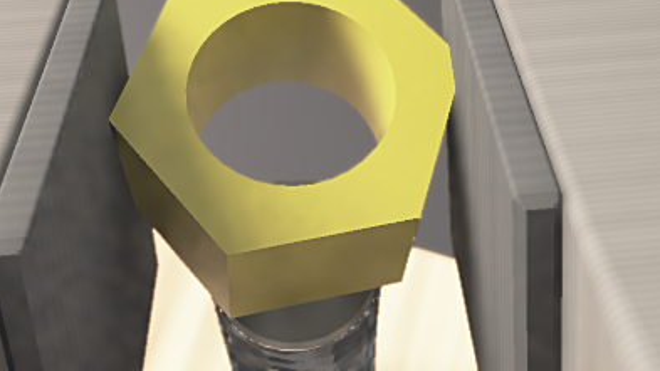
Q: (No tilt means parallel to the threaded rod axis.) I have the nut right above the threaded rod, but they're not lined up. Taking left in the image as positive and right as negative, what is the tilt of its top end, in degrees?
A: -3.5°
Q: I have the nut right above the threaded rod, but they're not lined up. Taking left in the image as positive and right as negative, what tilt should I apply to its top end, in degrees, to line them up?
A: 3.5°
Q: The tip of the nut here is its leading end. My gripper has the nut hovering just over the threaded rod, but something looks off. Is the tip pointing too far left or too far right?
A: Too far left.
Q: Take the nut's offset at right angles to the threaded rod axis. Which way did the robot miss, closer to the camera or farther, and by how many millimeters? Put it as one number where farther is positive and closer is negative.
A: +6 mm
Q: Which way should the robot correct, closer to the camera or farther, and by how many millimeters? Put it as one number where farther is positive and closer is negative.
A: -6 mm
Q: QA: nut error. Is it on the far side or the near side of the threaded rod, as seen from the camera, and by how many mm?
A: Far side, 6 mm
